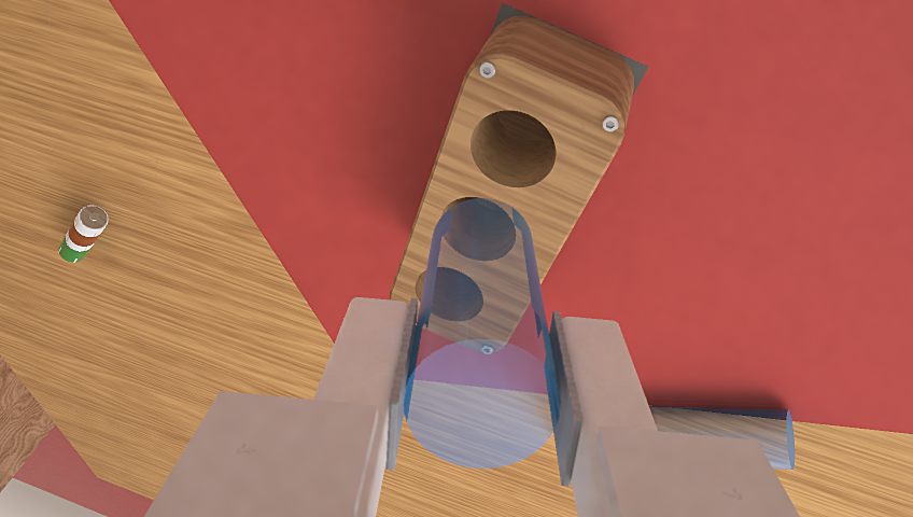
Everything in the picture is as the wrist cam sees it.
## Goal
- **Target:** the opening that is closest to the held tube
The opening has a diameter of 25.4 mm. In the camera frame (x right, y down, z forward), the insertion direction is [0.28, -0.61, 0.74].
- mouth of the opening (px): (512, 150)
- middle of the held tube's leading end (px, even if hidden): (482, 244)
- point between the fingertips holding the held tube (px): (482, 333)
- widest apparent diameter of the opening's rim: 87 px
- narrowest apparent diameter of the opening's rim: 75 px
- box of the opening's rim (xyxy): [470, 110, 556, 187]
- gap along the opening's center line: 43.1 mm
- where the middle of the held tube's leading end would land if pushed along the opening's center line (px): (519, 156)

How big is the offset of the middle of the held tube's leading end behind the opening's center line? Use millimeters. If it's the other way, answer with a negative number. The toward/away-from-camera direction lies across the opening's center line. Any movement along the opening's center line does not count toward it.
0.8

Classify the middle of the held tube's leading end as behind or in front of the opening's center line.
behind

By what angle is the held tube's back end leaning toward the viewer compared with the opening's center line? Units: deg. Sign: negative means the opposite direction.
19

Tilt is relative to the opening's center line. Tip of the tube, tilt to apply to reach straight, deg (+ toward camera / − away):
19°

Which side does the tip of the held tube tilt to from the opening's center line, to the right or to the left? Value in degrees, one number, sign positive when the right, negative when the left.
-9
